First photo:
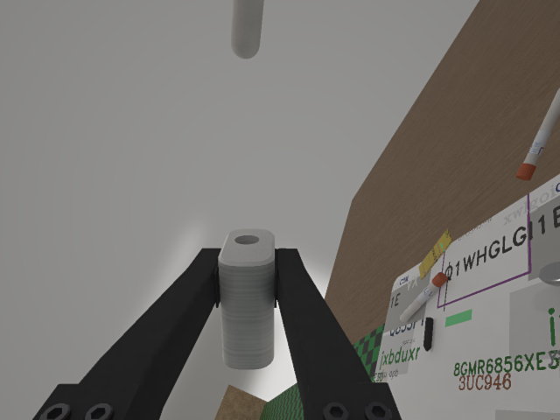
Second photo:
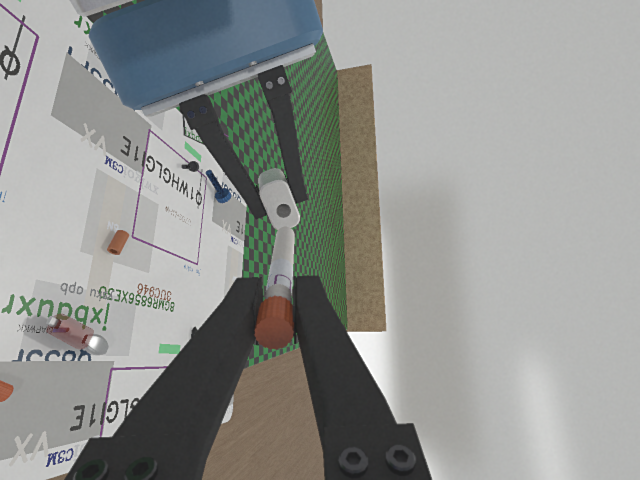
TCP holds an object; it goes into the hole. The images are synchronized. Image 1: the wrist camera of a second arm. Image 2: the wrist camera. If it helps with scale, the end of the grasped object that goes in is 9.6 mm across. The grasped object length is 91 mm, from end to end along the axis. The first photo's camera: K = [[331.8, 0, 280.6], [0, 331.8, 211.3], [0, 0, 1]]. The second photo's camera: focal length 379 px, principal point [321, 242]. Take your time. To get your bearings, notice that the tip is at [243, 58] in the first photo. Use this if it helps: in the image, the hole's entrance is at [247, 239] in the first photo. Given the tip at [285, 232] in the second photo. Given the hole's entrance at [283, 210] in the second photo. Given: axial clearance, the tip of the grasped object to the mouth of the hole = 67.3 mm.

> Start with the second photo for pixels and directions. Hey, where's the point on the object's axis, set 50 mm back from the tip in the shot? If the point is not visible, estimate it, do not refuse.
[280, 274]
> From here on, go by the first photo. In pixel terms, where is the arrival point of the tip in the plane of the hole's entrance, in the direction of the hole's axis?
[247, 248]
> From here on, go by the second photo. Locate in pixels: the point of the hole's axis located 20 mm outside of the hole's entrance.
[286, 219]
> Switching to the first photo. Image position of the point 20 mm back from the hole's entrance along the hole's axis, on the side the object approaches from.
[246, 192]
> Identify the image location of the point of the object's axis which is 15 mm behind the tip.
[248, 6]
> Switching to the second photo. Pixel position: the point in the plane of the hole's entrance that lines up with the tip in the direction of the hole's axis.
[277, 200]
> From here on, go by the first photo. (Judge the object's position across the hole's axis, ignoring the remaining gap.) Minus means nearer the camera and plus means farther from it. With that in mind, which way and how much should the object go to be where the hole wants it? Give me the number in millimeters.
+8.8 mm
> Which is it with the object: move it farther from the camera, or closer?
Move it farther from the camera, 8.8 mm.
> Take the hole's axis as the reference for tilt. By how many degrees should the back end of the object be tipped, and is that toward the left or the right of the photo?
6.3°, toward the left.
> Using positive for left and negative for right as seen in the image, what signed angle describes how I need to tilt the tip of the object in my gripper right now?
-6.3°
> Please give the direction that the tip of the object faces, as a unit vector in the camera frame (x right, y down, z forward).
[-0.13, 0.94, 0.32]
